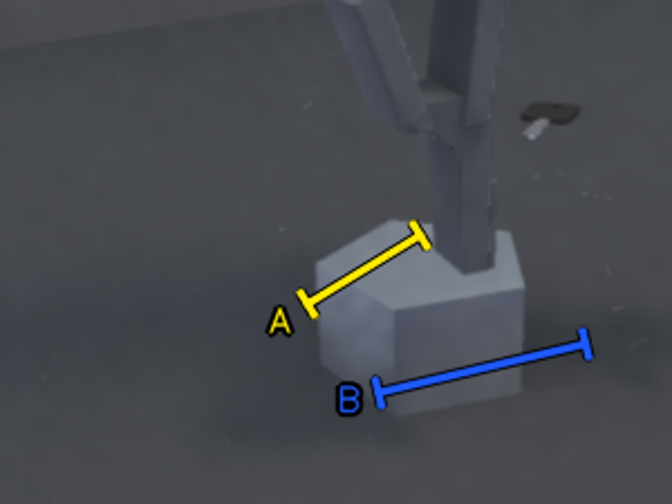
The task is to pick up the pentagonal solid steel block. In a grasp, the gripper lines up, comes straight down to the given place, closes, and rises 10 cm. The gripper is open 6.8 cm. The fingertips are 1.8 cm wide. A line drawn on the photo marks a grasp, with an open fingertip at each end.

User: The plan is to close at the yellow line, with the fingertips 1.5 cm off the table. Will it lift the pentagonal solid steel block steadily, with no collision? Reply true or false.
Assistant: false
